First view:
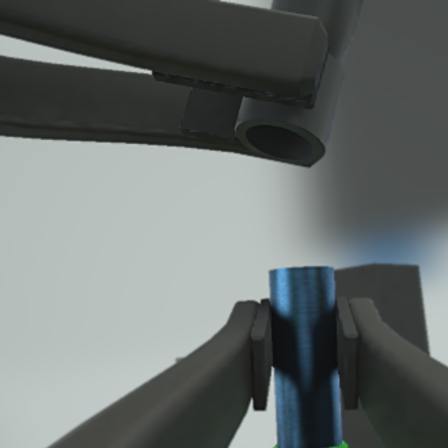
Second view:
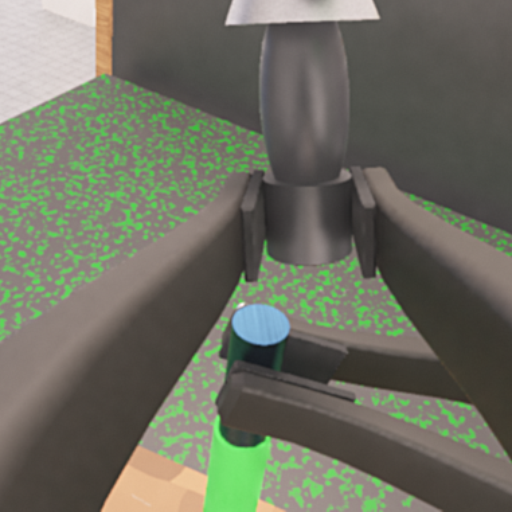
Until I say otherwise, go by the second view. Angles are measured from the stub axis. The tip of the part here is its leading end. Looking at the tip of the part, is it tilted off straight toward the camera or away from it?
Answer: Toward
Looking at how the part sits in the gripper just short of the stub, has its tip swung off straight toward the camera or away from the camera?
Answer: Its tip has swung 15° toward the camera.
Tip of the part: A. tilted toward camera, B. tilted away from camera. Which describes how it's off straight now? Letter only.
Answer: A
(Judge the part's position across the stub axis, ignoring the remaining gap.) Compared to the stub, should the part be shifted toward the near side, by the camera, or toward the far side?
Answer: Toward the far side, 1.6 mm.
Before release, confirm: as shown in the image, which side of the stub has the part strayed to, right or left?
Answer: Right
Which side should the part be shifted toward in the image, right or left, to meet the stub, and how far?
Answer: Left, 7.1 mm
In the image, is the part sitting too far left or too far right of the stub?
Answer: Right
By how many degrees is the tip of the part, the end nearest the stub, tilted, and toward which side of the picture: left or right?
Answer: 12° to the right
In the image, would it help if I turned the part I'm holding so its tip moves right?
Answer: No
